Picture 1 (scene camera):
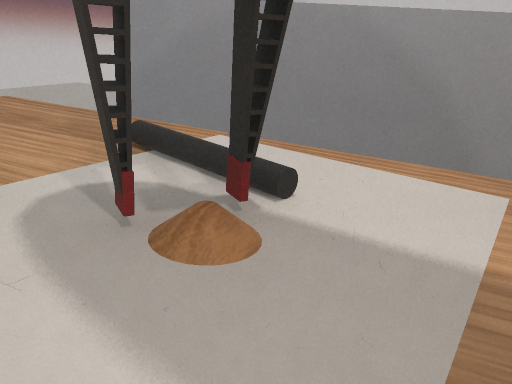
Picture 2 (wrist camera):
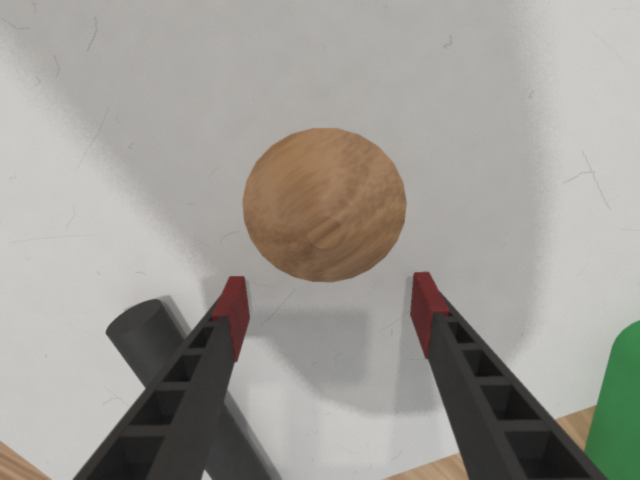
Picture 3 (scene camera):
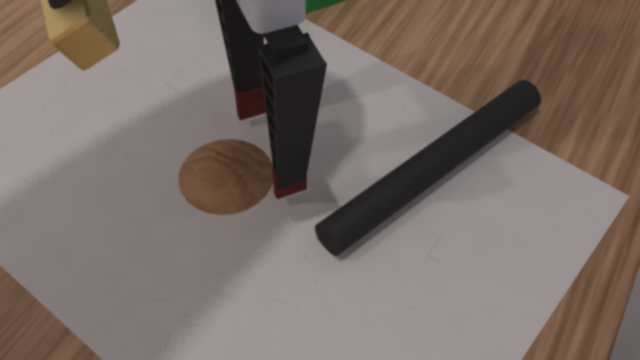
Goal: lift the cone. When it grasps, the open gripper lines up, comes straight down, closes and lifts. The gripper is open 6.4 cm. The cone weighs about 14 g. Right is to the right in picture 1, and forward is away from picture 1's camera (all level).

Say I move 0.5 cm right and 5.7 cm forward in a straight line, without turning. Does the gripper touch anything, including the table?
Yes
